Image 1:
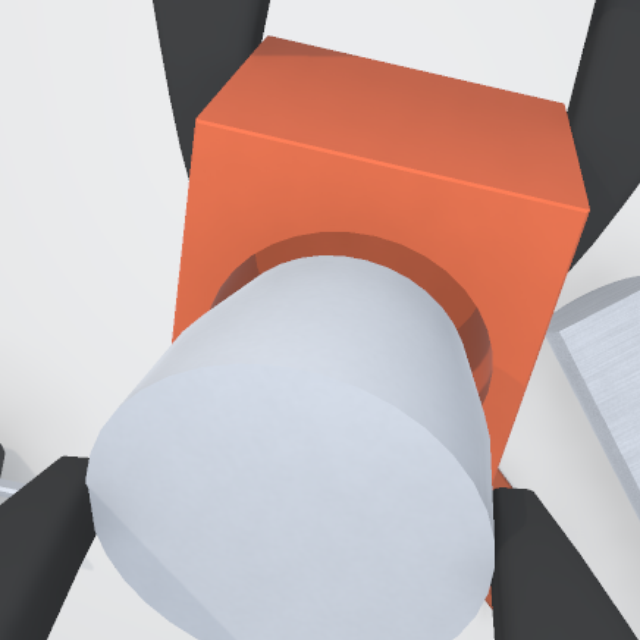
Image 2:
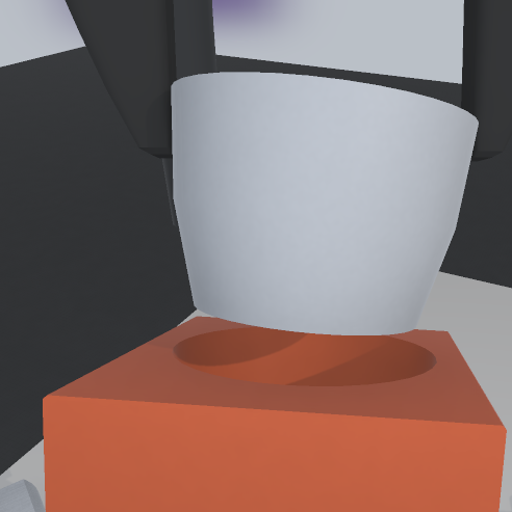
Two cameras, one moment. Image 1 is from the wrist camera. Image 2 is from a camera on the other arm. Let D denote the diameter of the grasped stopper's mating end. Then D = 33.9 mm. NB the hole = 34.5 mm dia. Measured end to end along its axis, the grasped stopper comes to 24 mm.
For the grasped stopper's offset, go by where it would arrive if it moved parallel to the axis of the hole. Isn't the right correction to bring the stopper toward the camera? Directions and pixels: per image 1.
No
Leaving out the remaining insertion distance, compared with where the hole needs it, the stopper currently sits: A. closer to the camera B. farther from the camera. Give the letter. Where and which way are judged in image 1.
A
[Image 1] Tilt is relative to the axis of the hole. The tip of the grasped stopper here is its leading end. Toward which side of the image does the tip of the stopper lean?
Right
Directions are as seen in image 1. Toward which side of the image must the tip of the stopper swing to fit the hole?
Left
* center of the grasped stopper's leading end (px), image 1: (342, 364)
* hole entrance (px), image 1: (346, 359)
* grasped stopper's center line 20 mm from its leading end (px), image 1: (297, 496)
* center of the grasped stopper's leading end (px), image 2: (307, 312)
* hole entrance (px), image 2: (306, 350)
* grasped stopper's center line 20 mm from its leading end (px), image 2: (323, 150)
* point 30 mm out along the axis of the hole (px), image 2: (316, 117)
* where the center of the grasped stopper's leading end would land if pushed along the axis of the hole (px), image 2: (305, 356)
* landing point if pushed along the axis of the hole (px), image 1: (350, 334)
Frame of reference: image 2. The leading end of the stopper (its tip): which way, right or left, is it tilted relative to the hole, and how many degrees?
Left, 3°
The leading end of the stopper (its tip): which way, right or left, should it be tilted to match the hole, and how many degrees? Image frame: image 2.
Right, 3°
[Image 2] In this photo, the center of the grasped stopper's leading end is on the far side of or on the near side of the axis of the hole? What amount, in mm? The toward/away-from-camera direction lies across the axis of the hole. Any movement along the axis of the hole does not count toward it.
near side, 3.6 mm
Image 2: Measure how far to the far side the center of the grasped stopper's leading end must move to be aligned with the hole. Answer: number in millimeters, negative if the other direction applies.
3.6
